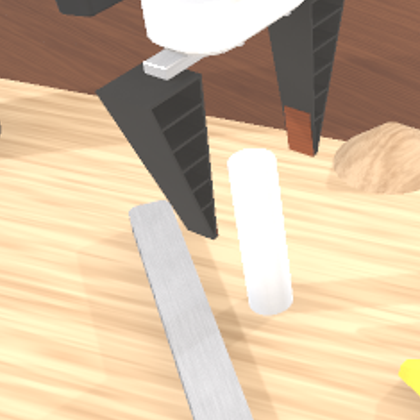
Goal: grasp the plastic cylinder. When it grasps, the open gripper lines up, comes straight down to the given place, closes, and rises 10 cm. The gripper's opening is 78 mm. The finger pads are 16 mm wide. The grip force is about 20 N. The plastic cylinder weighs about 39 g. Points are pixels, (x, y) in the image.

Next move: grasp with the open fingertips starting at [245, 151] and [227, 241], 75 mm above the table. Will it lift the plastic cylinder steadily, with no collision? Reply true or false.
true
